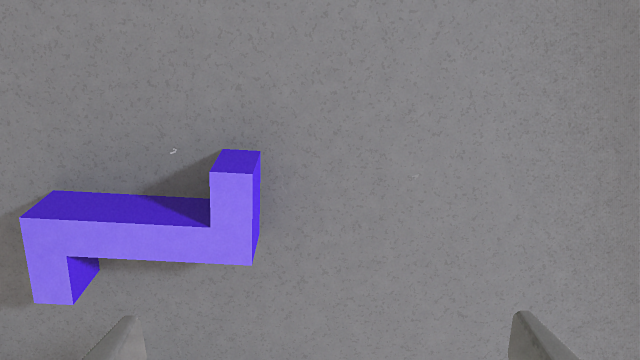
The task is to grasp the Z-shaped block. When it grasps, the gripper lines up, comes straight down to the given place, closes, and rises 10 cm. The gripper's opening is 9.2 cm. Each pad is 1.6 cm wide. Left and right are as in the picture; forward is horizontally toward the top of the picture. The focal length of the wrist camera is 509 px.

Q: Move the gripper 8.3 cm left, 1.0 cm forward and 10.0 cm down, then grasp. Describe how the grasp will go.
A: A finger hits the Z-shaped block on the way in.
